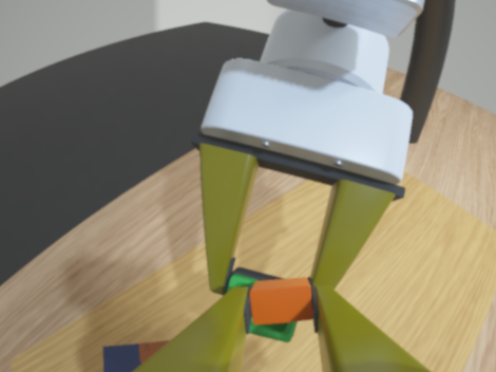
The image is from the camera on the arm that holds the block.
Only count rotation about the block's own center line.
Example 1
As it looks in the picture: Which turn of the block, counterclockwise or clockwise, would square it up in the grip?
Clockwise

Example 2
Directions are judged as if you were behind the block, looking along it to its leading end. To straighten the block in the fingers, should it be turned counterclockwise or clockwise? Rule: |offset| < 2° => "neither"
Clockwise

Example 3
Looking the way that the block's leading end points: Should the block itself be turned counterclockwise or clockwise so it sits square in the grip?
Clockwise

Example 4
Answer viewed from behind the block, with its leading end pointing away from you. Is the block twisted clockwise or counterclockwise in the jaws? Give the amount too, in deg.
Counterclockwise, 4°
